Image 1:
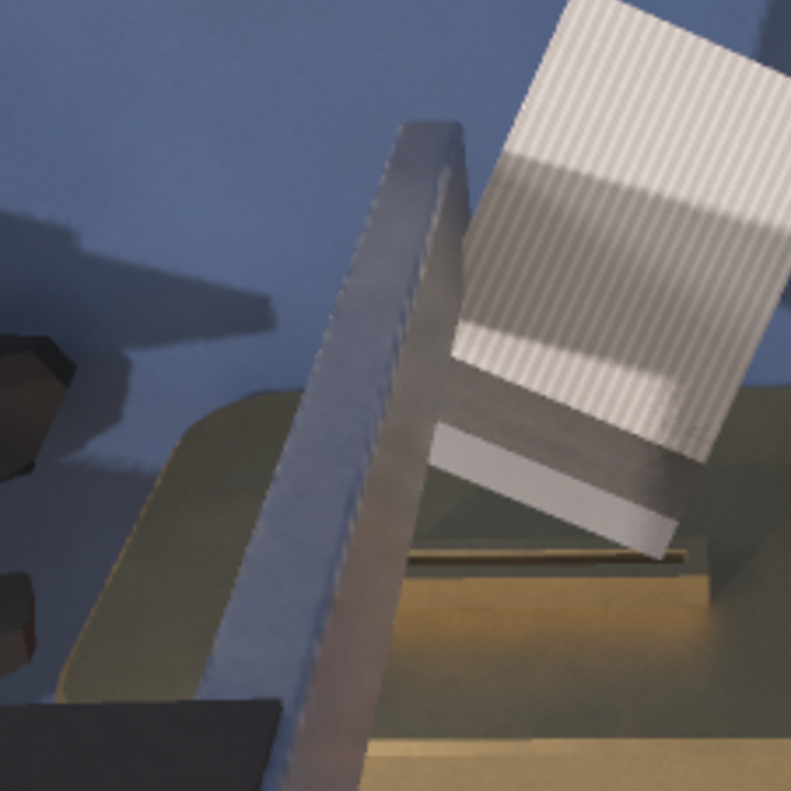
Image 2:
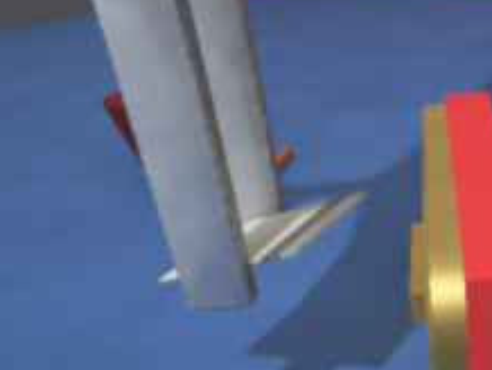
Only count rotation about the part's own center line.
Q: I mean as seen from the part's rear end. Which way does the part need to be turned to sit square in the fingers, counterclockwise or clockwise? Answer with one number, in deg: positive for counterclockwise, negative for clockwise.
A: -5
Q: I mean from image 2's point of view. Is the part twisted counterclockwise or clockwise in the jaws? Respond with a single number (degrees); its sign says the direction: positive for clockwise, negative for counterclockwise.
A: +5
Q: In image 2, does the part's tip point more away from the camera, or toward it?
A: toward
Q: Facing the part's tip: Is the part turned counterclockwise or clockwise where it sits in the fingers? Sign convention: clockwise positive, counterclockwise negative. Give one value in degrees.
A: +5
